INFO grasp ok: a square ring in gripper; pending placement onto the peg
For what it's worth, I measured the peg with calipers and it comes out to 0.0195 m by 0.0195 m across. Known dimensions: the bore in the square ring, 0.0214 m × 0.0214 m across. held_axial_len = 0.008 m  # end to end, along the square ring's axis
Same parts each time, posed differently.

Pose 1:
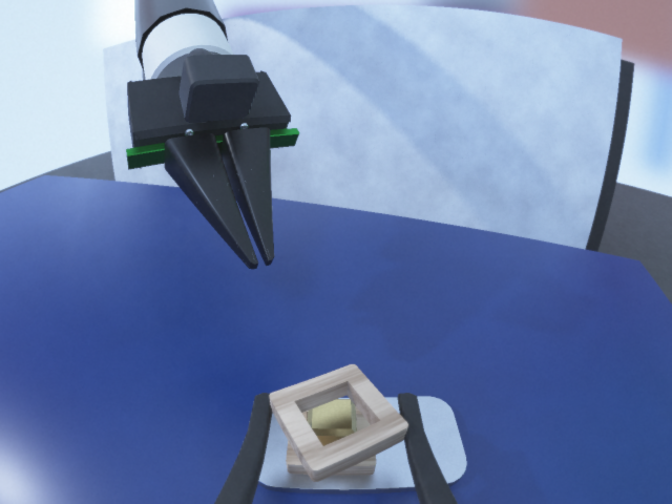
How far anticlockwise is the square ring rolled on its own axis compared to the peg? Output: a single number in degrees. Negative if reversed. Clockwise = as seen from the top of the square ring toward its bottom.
29

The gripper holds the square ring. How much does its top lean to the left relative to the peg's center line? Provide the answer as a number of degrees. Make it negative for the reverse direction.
0

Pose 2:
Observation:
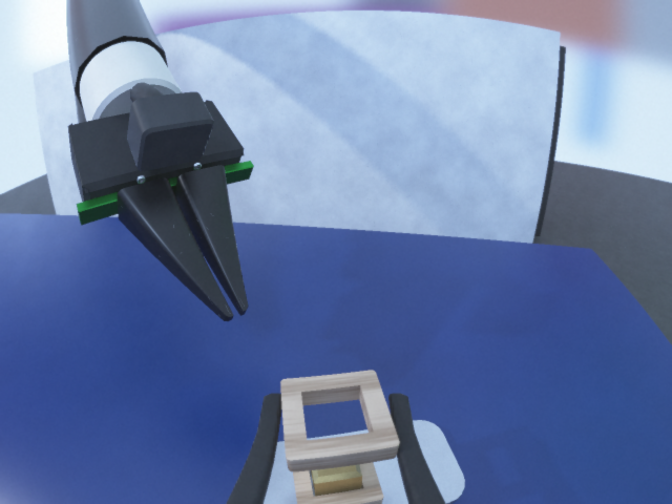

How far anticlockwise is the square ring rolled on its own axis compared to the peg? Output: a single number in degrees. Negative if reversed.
-2

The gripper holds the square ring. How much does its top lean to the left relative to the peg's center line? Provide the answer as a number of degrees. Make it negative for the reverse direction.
0

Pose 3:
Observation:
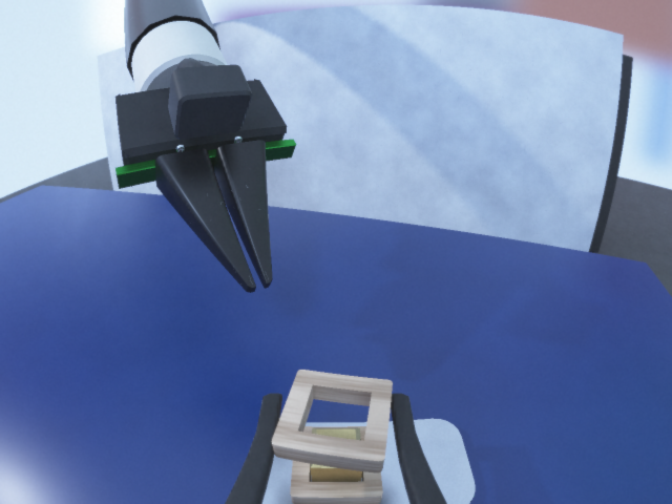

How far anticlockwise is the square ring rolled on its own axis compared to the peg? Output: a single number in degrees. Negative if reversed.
-11

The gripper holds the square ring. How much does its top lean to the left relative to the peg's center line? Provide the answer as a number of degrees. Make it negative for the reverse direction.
0

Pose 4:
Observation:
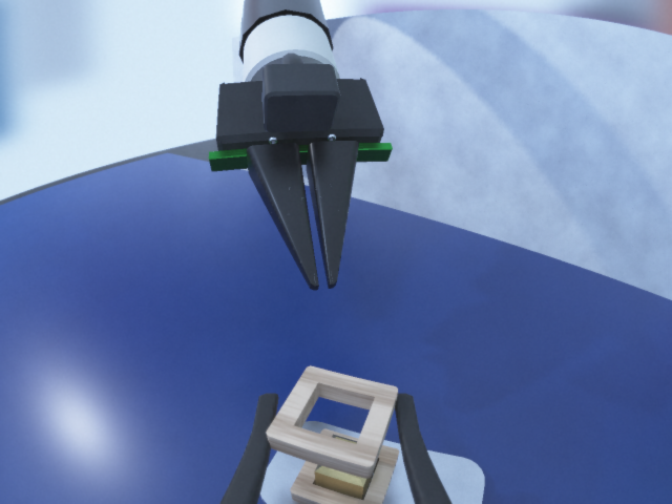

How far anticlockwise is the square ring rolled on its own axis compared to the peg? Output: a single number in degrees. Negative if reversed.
1

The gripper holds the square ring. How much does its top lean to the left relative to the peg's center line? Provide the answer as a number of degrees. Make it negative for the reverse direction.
0

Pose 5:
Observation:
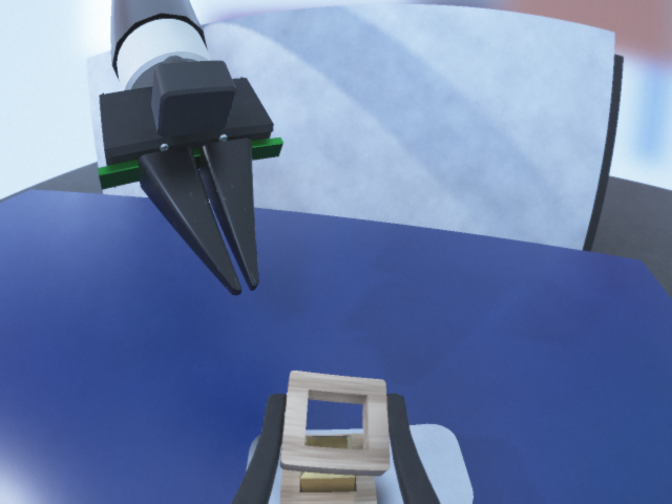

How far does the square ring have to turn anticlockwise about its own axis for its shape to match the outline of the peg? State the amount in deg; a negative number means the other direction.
2

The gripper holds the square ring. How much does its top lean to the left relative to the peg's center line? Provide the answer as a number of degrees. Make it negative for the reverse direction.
-10

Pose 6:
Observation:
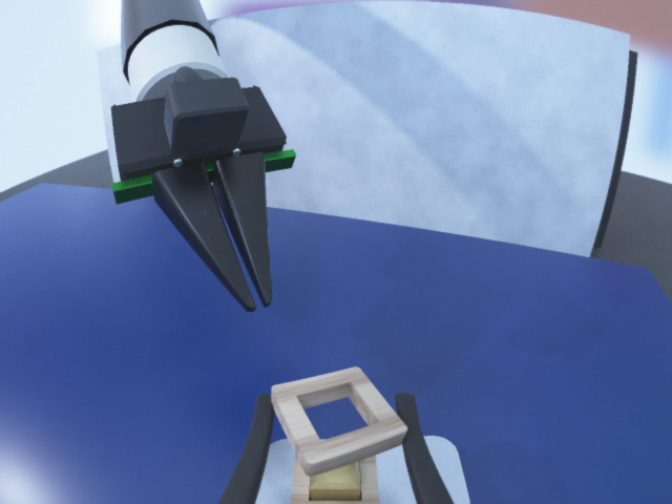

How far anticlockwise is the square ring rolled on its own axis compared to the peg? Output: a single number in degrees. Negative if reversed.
25

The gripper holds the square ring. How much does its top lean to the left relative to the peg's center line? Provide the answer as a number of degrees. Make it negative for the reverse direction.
-6

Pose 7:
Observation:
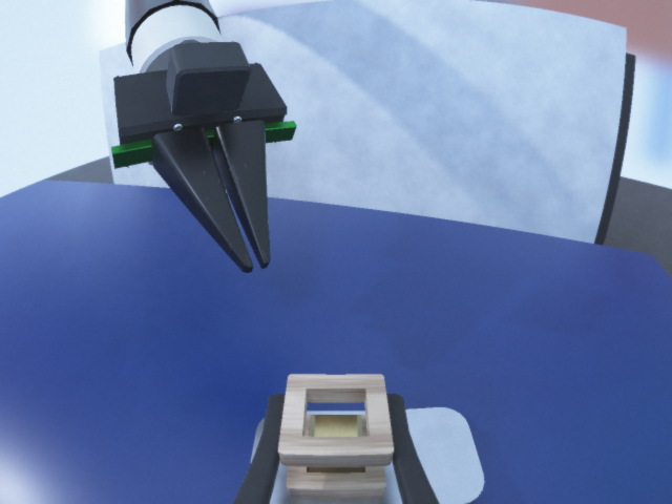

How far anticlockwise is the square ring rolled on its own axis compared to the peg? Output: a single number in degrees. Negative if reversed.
0

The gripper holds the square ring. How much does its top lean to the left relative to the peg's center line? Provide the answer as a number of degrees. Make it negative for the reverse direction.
0

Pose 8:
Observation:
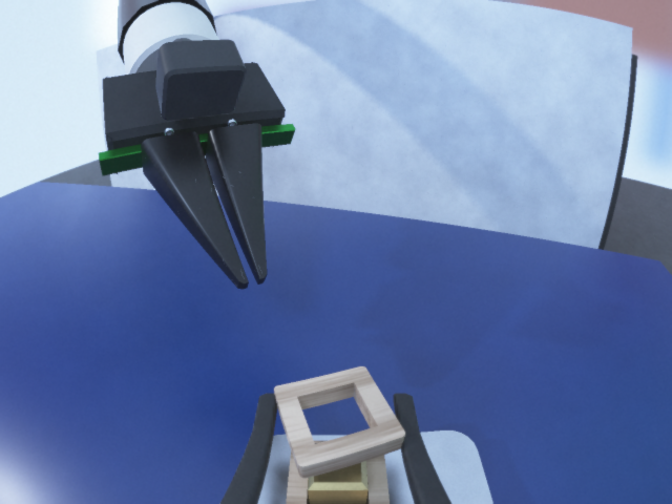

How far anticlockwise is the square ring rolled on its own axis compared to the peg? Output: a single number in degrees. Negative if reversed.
19

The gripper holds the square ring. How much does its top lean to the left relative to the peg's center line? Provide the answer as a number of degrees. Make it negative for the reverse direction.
0
